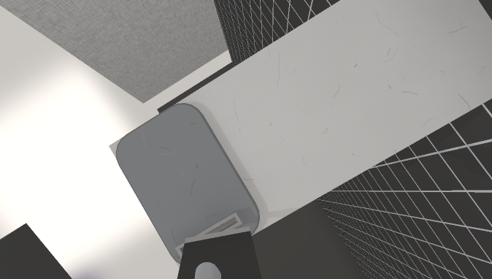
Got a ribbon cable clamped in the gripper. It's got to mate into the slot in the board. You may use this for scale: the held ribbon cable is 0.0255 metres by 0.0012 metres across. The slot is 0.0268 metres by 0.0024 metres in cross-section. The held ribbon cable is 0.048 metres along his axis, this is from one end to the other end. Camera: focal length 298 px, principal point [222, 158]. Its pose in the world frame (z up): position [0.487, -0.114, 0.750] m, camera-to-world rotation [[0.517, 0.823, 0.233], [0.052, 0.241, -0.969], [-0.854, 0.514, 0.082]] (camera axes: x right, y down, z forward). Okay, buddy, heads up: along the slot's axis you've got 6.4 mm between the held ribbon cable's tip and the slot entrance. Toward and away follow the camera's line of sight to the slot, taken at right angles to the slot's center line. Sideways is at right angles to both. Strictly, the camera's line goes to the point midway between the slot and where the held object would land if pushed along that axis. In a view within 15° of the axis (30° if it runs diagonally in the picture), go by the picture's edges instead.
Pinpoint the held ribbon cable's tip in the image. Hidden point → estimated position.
[217, 233]
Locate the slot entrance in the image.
[208, 235]
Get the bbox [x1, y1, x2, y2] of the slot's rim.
[179, 217, 237, 254]
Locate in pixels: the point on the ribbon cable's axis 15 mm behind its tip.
[217, 253]
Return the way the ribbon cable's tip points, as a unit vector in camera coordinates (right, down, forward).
[-0.02, -0.22, 0.98]
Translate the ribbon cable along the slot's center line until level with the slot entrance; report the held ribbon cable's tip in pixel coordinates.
[219, 229]
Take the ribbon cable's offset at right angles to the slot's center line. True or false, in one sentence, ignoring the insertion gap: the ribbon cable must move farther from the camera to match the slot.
True, it must move farther from the camera.
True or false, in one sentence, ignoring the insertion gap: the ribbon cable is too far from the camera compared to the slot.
False, it is not too far from the camera.
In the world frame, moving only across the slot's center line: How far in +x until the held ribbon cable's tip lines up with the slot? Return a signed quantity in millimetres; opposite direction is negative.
0.0
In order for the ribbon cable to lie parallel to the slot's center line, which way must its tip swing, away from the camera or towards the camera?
away
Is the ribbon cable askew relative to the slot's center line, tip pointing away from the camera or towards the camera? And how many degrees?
towards, 8°
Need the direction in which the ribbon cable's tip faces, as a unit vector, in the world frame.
[0.04, -1.00, -0.02]
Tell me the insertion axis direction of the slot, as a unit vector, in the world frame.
[0.28, -0.96, 0.00]
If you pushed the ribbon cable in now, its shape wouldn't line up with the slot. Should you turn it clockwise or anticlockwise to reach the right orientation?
Turn it anticlockwise.
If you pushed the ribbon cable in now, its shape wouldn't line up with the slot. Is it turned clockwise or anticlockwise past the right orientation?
It's turned clockwise past it.
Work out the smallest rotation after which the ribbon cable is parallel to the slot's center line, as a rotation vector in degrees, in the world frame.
[-1, 0, 14]
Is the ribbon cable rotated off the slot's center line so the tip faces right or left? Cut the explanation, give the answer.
left
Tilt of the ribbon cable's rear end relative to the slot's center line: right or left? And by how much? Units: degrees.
right, 11°
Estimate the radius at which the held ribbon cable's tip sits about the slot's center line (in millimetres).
5.3 mm
